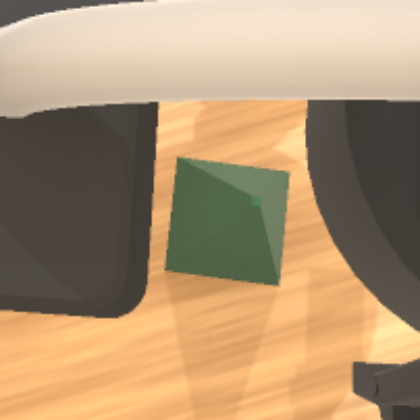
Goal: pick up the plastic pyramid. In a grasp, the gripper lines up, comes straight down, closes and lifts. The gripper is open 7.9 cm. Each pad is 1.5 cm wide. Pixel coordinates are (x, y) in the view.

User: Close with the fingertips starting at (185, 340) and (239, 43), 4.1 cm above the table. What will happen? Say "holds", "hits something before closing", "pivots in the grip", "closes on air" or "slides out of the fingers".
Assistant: holds
